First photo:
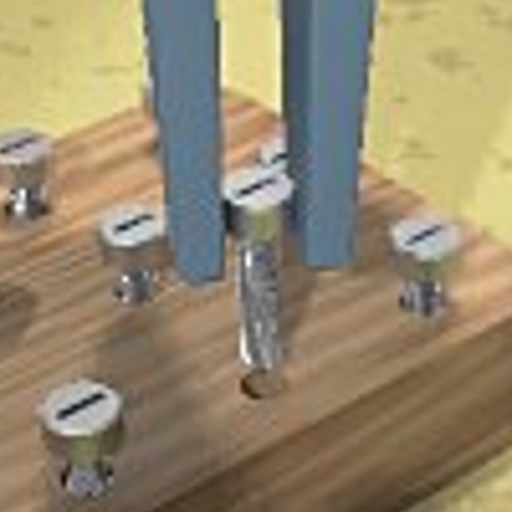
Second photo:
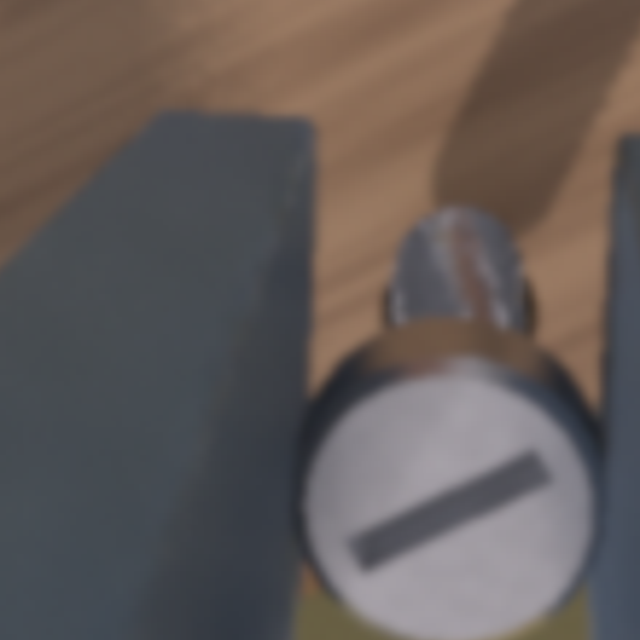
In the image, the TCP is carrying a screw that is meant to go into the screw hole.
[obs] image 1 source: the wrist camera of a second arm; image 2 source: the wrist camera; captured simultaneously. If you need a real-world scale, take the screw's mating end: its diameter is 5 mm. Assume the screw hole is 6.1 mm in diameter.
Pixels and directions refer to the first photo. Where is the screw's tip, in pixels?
x=260, y=359

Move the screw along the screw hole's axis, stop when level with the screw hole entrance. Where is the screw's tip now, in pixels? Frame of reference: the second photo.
x=459, y=251

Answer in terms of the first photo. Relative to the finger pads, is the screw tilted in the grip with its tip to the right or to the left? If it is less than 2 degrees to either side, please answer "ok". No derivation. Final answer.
ok

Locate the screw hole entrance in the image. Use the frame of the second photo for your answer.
x=459, y=314

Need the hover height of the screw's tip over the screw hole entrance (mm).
2.0

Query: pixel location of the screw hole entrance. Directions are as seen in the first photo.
x=265, y=384

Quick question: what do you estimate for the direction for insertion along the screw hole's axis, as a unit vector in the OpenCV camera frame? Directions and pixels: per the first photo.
[0.04, 0.82, 0.58]

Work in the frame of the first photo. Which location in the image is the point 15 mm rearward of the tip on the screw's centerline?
x=258, y=259

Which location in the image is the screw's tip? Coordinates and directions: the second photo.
x=459, y=266

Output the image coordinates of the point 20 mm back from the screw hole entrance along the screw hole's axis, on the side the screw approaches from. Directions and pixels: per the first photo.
x=261, y=250

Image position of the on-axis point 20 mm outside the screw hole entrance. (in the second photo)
x=451, y=503

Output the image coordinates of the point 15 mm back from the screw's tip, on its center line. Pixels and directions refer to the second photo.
x=453, y=397

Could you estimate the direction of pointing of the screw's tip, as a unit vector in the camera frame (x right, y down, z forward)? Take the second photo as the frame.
[0.11, -0.23, 0.97]

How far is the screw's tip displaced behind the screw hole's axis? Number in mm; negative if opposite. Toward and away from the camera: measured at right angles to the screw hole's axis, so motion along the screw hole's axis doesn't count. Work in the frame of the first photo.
2.6

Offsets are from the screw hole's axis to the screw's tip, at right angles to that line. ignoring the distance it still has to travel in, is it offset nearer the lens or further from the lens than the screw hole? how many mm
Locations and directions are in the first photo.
further from the lens, 2.6 mm

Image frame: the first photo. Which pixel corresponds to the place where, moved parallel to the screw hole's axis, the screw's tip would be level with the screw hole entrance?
x=261, y=372
